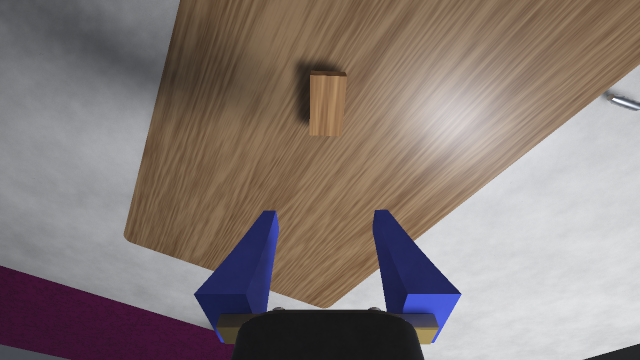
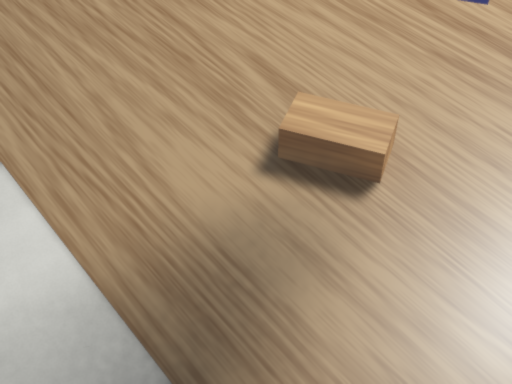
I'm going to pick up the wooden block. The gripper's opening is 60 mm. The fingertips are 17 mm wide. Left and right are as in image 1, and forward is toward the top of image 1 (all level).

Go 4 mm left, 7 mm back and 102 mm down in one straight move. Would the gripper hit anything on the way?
No.
